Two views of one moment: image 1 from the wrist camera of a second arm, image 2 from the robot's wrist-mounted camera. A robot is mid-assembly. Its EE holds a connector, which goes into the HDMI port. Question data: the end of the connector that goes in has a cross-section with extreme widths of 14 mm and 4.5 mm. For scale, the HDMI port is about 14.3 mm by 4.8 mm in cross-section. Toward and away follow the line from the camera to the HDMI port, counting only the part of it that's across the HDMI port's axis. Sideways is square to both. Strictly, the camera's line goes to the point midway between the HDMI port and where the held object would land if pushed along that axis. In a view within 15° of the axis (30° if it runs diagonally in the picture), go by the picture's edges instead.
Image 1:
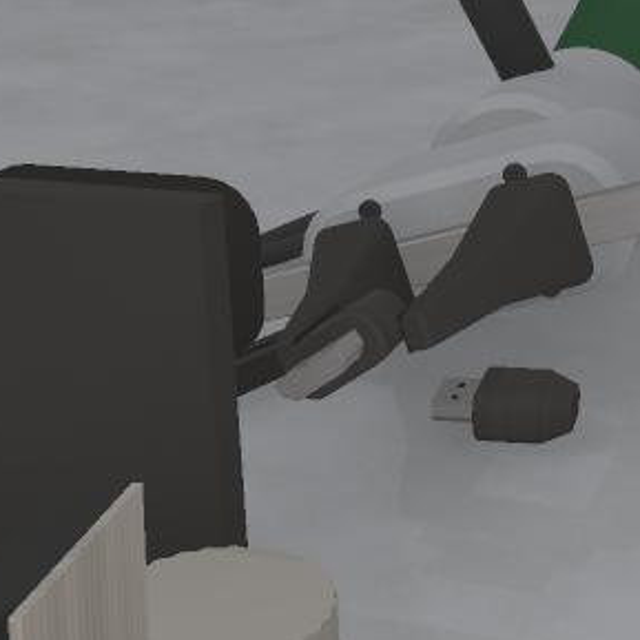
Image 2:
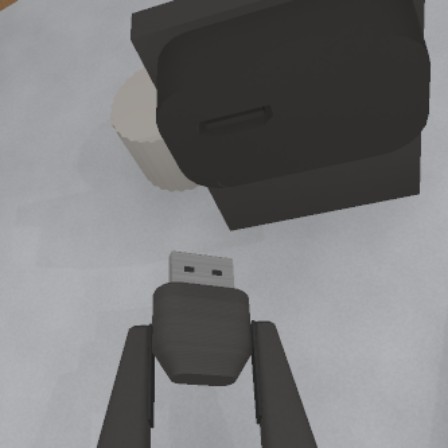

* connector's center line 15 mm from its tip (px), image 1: (346, 345)
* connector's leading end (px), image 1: (311, 377)
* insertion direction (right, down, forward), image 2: [-0.03, -0.89, 0.46]
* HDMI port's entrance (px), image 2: (235, 123)
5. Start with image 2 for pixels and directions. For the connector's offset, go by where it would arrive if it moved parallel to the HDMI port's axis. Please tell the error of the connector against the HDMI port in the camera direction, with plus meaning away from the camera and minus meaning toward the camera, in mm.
+29.3 mm
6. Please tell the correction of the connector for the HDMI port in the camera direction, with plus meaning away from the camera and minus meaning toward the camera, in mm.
-29.3 mm
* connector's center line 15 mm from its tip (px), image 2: (201, 320)
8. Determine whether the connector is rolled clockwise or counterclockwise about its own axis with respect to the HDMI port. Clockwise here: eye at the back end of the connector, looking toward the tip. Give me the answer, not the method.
clockwise
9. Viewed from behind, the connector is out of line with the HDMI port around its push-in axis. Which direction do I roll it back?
Counterclockwise
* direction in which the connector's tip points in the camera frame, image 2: [-0.04, -0.88, 0.47]
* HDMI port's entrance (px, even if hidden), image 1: (178, 241)
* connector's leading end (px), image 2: (199, 259)
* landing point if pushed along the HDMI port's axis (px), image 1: (280, 404)
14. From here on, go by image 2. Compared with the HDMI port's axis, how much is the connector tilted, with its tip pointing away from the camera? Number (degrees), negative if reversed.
0
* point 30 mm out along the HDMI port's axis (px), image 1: (263, 192)
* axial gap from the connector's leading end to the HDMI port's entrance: 11.9 mm
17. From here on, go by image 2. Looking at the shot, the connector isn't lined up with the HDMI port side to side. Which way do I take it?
Right
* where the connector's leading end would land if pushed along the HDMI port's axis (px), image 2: (198, 214)
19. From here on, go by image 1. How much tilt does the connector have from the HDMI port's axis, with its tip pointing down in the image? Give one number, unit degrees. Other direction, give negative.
0
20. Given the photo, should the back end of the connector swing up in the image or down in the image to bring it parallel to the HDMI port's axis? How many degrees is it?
0°
